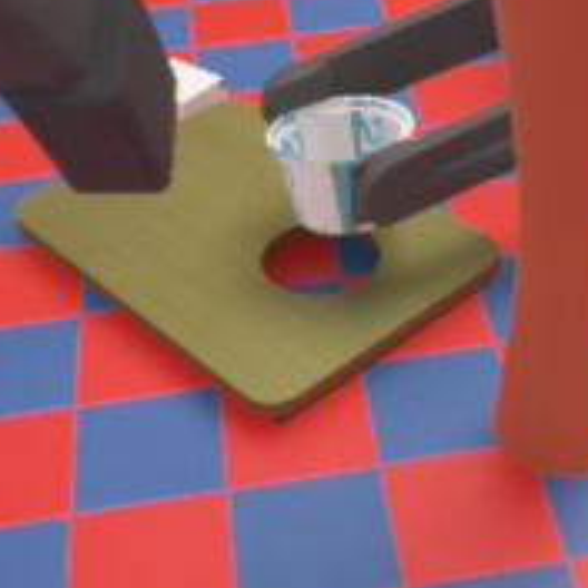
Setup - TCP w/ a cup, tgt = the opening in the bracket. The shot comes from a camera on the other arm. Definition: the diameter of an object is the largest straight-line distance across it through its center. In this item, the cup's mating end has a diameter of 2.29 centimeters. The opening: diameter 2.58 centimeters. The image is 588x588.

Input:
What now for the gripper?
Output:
Swing the cup's rear end 2 degrees right and 7 degrees towards the camera, pivoting on its bottom. Shift the cup 0.0074 m left and 0.0038 m towards the camera. Then slide it straight in.
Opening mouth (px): (320, 256)
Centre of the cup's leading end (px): (350, 205)
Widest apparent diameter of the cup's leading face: 108 px
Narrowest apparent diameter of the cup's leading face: 52 px
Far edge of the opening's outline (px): (317, 221)
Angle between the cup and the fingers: 88 degrees
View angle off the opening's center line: 52 degrees
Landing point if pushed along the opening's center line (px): (353, 242)
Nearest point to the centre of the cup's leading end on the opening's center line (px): (316, 219)
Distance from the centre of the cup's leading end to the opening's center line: 0.0083 m
